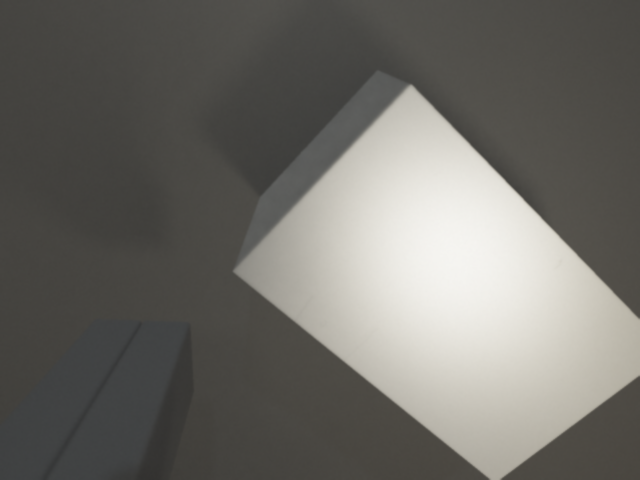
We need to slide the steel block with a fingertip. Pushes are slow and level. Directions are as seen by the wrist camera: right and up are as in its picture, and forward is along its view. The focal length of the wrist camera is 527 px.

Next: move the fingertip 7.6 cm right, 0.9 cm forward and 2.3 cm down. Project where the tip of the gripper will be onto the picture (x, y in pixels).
[506, 454]

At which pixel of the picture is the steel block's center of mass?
[432, 262]

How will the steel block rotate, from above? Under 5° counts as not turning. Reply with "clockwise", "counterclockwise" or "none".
counterclockwise

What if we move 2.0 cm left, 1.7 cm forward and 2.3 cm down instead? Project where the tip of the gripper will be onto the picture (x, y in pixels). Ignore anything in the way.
[82, 441]
